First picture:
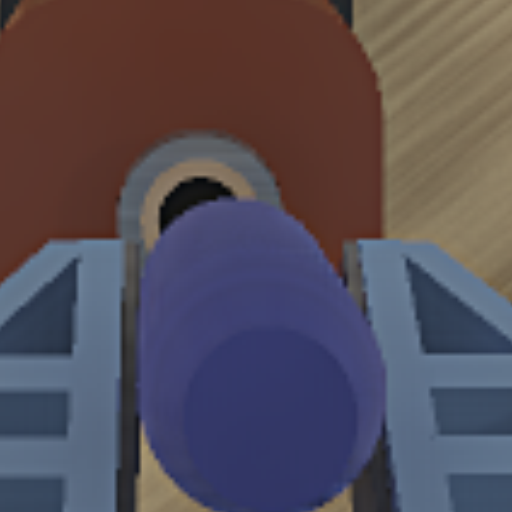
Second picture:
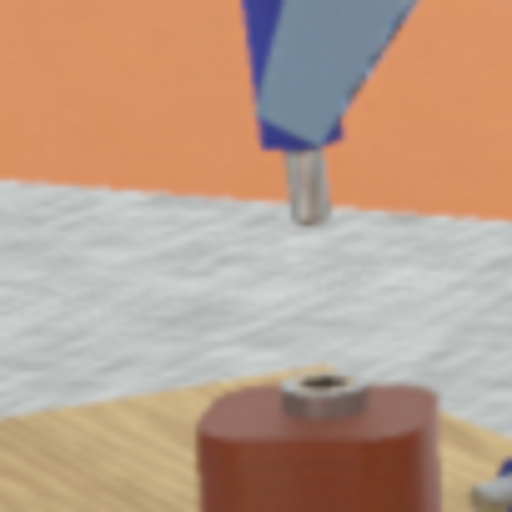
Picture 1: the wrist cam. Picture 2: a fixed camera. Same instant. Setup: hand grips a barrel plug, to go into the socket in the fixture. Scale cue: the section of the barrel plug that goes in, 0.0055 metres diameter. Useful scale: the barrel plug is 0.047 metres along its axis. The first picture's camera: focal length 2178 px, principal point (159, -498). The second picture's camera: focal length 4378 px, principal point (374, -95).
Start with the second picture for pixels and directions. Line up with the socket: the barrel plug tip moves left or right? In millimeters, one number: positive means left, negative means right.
-0.7
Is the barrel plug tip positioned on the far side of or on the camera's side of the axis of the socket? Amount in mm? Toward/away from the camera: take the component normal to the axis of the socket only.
Far side, 1.5 mm
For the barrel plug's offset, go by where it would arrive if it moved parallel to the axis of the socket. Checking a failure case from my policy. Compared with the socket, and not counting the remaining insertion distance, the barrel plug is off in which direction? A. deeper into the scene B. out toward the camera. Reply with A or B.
A
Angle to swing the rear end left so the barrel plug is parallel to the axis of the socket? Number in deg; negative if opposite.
-5
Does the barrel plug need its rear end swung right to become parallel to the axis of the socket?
Yes
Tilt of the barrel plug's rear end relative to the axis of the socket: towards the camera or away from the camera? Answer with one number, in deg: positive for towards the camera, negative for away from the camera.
-1
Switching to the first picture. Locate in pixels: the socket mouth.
(200, 220)
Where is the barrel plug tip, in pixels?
(229, 274)
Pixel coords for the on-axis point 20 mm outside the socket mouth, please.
(206, 283)
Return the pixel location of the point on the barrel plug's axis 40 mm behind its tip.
(262, 390)
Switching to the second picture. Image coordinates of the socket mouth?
(324, 383)
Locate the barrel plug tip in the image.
(312, 222)
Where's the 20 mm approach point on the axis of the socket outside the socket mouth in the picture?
(318, 239)
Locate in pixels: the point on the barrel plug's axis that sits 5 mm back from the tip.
(307, 186)
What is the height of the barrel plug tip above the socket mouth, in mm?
22.1 mm
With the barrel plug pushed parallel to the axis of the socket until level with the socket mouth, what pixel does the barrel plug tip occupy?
(318, 380)
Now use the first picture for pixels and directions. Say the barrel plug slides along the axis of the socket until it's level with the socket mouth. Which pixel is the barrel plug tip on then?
(219, 206)
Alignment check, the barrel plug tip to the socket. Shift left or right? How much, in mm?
Left, 1.4 mm
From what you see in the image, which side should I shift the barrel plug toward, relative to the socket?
The left
